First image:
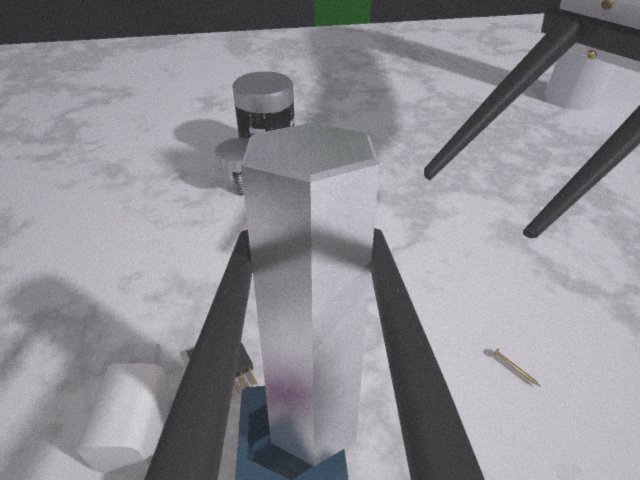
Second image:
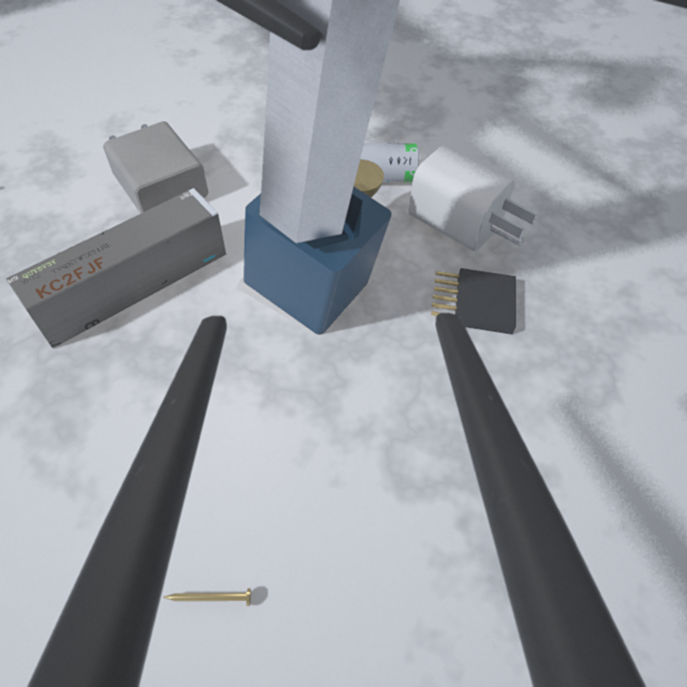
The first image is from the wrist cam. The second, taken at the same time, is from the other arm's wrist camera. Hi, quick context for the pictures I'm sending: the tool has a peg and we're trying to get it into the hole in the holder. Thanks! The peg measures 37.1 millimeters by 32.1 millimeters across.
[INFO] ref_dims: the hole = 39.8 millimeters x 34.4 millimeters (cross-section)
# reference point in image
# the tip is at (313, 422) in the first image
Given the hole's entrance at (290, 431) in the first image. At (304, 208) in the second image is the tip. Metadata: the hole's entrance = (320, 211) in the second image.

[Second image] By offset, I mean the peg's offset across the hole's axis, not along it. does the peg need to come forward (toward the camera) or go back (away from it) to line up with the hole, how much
back, 7.4 mm
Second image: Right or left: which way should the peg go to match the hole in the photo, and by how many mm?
Right, 6.2 mm
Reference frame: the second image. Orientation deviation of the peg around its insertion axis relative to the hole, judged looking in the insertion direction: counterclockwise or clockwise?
clockwise
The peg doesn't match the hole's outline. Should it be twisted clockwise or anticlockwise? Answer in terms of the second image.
anticlockwise
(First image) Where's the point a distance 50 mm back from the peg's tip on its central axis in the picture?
(312, 332)
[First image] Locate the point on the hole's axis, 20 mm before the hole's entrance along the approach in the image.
(288, 401)
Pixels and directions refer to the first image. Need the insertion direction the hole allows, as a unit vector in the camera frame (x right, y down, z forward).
[0.00, 0.83, 0.56]
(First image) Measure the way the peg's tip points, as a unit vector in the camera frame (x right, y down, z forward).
[0.00, 0.83, 0.56]
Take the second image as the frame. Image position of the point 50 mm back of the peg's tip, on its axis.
(321, 103)
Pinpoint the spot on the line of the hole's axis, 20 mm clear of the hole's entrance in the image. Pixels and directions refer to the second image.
(326, 176)
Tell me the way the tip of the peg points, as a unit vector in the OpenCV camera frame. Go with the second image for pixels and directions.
[-0.16, 0.48, 0.86]
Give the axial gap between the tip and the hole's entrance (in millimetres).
8.1 mm
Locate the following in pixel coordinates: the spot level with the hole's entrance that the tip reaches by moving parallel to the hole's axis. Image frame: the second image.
(302, 221)
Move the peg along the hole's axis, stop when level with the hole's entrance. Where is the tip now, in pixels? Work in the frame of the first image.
(313, 434)
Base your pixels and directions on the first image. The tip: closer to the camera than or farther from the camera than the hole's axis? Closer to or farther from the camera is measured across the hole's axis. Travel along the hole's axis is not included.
Closer
